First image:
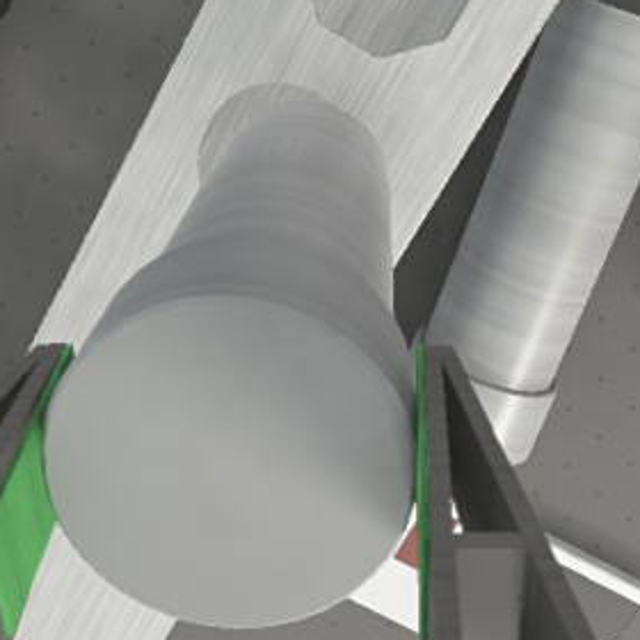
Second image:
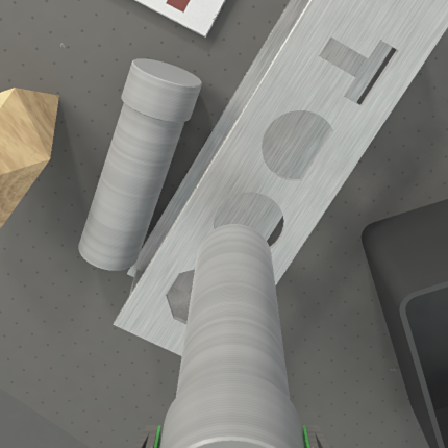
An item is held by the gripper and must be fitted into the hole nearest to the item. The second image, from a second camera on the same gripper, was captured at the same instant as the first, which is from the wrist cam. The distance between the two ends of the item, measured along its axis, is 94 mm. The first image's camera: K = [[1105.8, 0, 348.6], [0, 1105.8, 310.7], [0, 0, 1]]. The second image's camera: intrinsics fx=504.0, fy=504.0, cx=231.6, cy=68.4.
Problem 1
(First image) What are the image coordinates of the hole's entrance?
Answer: (278, 166)

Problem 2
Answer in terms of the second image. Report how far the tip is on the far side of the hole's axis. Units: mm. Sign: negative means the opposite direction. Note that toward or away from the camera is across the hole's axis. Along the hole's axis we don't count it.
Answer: 0.3

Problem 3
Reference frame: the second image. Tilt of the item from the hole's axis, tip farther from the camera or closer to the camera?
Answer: farther

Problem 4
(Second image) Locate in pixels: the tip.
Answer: (234, 259)

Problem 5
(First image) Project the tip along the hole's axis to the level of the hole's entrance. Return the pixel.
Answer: (318, 160)

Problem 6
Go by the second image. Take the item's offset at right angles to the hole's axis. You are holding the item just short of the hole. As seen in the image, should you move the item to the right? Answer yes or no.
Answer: Yes

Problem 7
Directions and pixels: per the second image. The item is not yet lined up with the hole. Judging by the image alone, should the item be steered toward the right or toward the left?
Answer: Toward the right

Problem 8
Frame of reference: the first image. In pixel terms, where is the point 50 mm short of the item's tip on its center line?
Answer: (275, 295)

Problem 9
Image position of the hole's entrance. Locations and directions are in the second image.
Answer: (249, 224)

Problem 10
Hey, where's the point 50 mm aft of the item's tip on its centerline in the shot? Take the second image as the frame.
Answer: (233, 352)

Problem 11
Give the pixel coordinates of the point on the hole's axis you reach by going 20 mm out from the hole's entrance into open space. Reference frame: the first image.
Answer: (262, 189)

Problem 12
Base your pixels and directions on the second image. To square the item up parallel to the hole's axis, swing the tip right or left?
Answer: left

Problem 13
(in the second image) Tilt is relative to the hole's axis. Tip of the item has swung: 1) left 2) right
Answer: 2

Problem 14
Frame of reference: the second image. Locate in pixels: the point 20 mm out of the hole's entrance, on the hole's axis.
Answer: (252, 251)

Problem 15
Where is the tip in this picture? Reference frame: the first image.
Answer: (303, 188)

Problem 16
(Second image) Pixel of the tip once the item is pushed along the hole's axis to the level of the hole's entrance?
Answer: (231, 227)

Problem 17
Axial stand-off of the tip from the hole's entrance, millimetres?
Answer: 23.5 mm

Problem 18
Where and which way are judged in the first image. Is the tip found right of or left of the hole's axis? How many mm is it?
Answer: right, 7.4 mm

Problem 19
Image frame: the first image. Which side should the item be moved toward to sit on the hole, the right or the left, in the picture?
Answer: left

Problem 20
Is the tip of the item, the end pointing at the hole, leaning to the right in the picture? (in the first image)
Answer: No

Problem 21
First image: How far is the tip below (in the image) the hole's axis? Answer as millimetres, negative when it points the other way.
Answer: -1.1

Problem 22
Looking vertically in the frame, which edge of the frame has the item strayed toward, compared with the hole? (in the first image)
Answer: The top edge
